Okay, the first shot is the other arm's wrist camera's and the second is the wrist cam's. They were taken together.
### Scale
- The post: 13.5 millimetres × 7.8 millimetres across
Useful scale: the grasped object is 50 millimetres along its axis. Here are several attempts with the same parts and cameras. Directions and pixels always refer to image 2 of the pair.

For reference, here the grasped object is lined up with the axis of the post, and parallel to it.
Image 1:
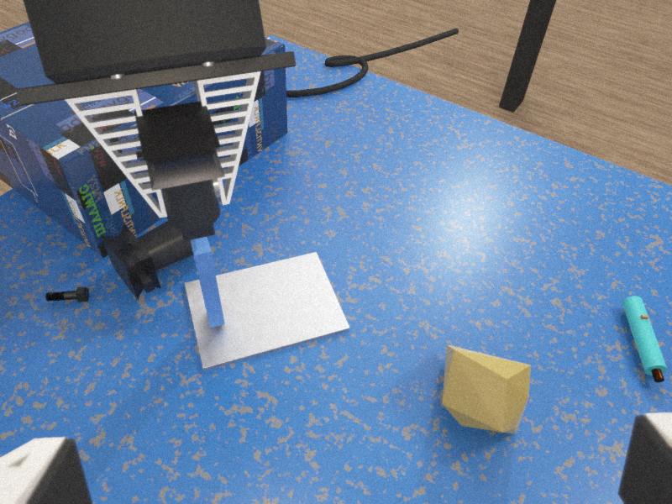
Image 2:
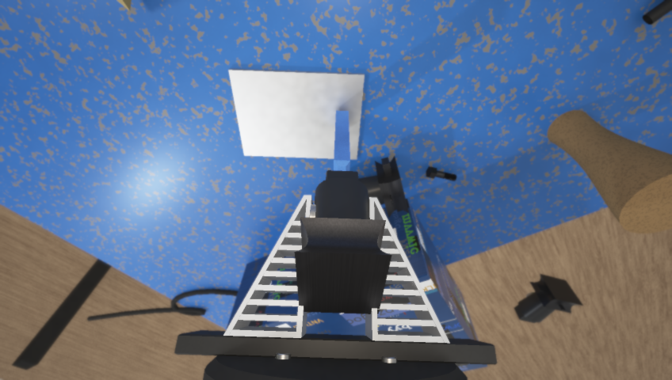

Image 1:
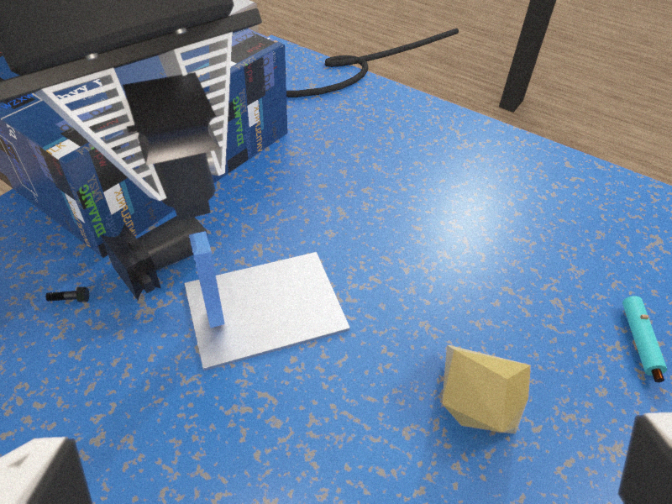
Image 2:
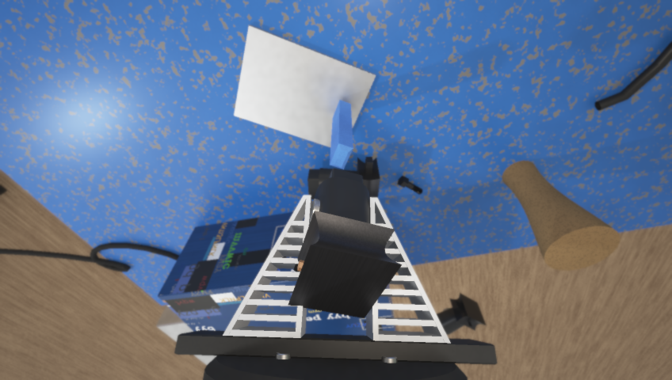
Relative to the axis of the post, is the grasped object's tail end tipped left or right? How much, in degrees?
0°

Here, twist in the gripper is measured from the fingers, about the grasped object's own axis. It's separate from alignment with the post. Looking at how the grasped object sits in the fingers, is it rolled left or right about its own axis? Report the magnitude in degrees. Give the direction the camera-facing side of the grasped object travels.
Right, 15°

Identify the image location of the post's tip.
[341, 158]

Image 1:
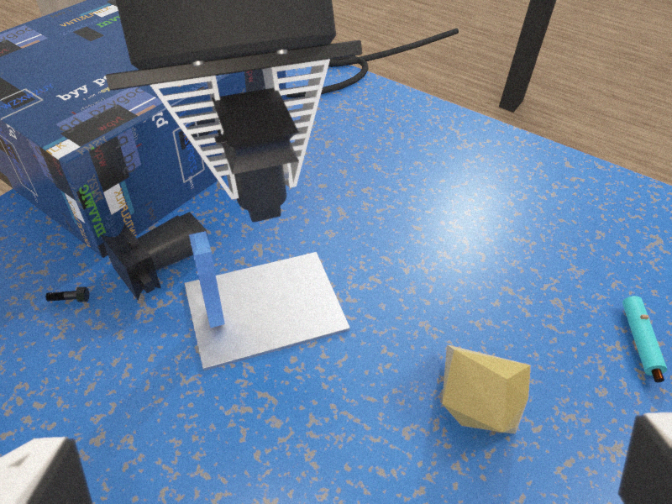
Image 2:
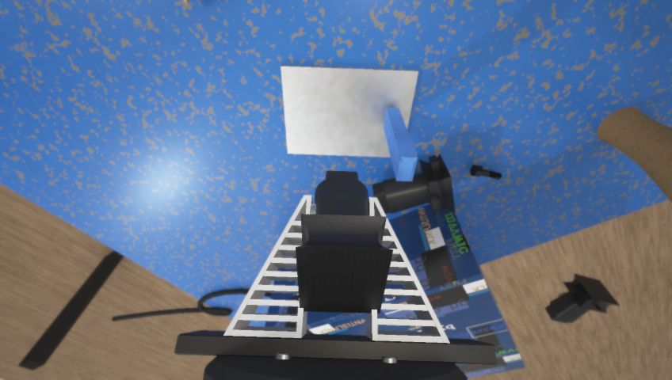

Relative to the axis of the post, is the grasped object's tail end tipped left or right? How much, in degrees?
Right, 1°

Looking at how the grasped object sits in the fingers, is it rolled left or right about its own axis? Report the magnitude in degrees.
0°

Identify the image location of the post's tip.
[407, 172]

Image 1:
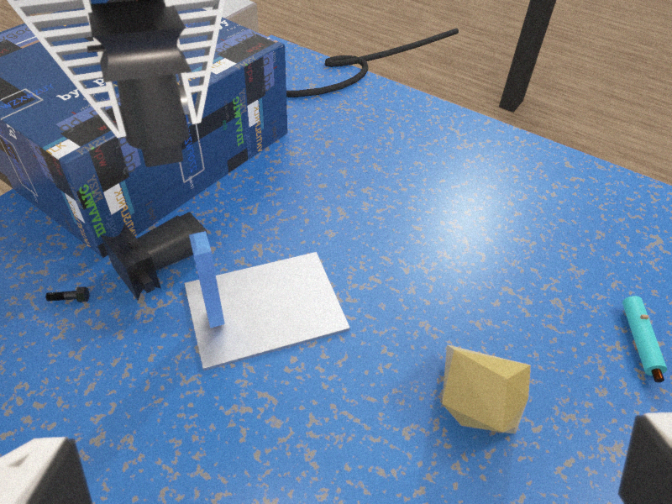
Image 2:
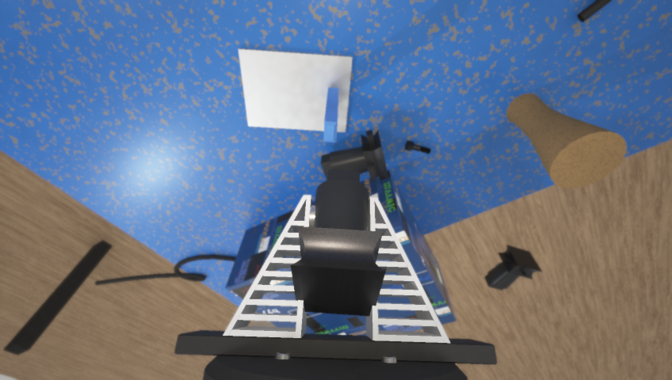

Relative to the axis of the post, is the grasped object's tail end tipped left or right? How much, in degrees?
Left, 2°

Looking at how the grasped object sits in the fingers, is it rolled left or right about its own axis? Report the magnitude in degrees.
0°

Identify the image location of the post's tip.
[330, 133]

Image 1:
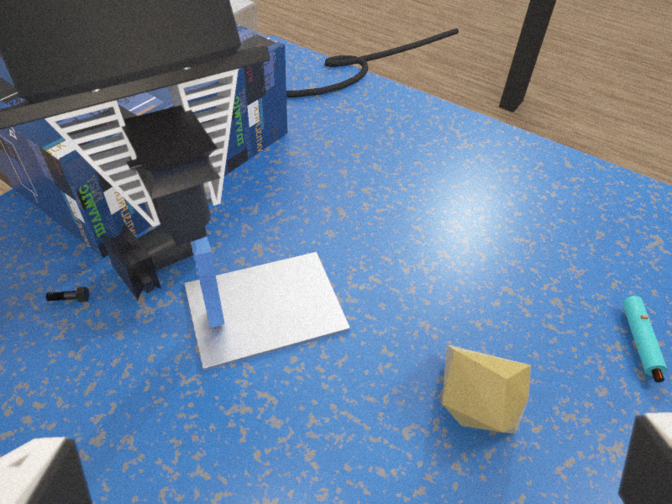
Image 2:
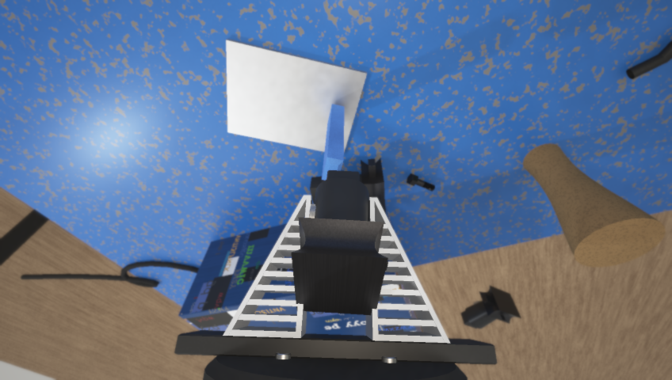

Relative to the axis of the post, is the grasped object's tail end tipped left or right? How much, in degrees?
Left, 1°

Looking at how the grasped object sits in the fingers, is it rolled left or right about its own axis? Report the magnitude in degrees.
0°

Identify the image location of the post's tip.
[332, 172]

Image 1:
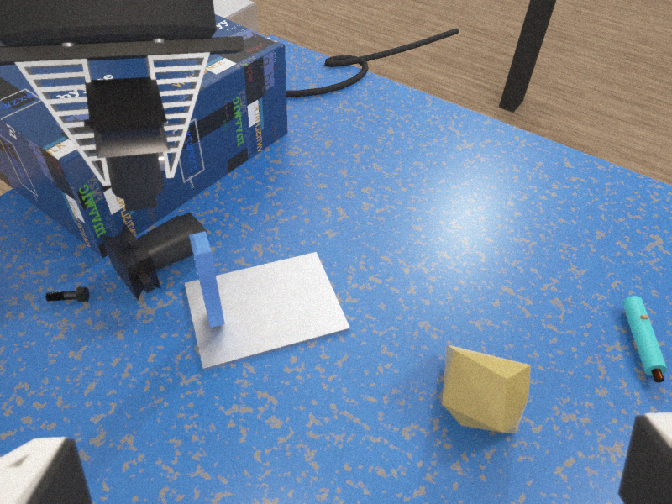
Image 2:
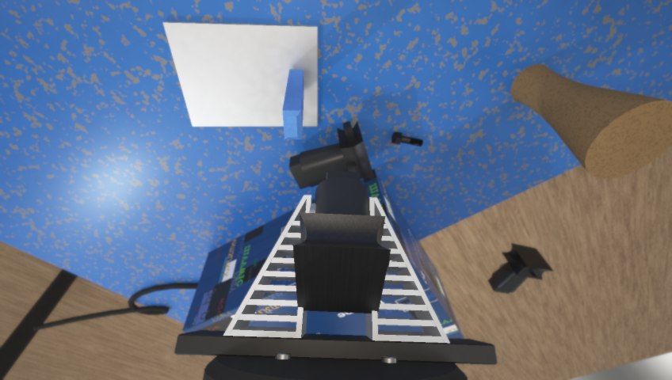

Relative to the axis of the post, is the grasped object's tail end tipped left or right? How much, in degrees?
Left, 6°

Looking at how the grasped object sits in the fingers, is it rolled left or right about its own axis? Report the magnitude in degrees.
0°

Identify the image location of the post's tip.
[292, 127]
